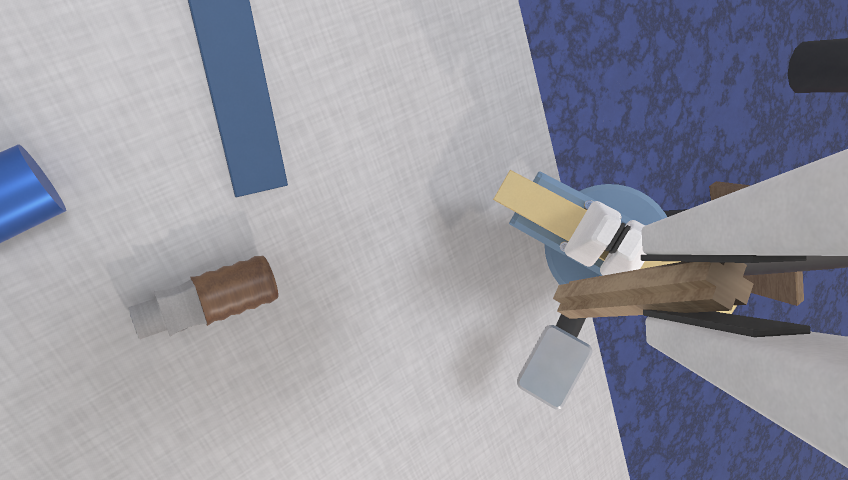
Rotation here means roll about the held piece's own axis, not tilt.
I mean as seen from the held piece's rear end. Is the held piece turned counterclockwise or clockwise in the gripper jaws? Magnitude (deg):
clockwise, 31.3°
